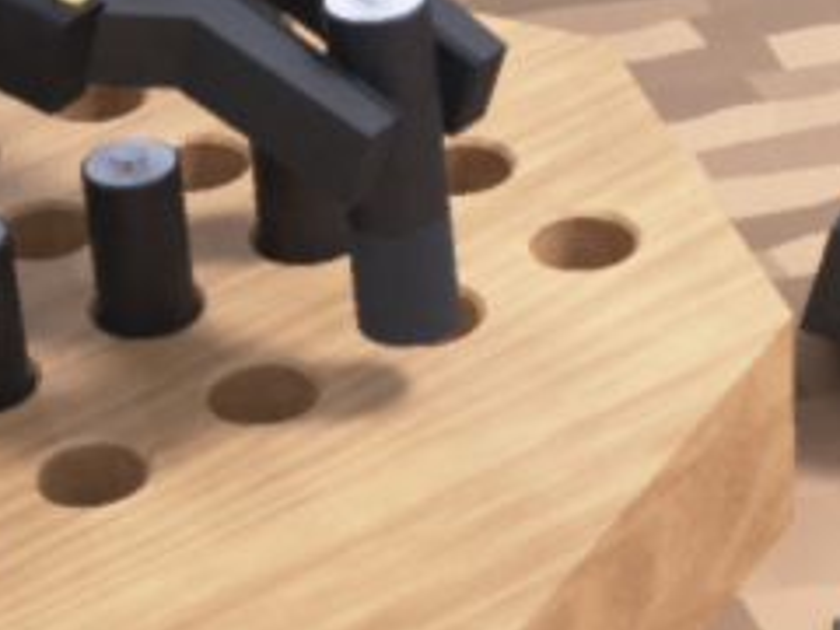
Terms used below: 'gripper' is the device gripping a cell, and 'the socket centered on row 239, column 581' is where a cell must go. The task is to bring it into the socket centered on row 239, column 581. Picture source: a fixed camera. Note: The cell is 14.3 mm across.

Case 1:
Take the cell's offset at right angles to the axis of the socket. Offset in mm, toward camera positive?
34.8 mm

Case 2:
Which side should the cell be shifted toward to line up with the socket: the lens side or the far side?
the far side

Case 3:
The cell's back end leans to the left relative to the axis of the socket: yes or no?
Yes

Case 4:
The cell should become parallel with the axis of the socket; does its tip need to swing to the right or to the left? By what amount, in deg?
Left, 2 degrees

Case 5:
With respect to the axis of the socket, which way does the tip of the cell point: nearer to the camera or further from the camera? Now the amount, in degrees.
Nearer, 1 degree

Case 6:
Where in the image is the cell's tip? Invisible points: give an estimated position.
(409, 321)

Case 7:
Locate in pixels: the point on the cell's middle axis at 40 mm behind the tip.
(381, 64)

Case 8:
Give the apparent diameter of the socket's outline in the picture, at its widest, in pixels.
107 px

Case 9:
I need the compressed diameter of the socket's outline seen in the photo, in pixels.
56 px

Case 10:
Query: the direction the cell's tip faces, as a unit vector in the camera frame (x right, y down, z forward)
[0.15, 0.85, 0.51]

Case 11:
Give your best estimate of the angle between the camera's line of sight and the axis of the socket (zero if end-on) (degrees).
58 degrees

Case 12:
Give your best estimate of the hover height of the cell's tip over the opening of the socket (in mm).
10.4 mm

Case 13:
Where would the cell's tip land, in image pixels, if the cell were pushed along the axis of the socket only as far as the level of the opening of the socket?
(414, 383)

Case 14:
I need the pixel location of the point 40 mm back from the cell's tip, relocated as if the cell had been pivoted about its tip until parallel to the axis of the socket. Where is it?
(390, 67)
